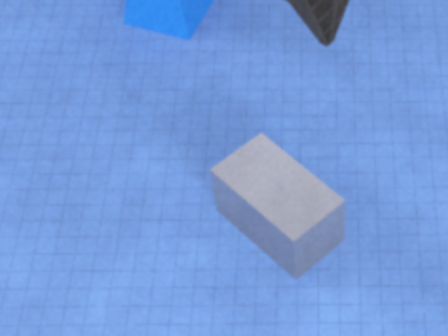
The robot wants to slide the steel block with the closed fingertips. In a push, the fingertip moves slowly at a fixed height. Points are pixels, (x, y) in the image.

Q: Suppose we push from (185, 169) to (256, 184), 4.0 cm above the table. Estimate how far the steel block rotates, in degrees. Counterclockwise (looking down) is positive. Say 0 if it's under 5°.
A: 0
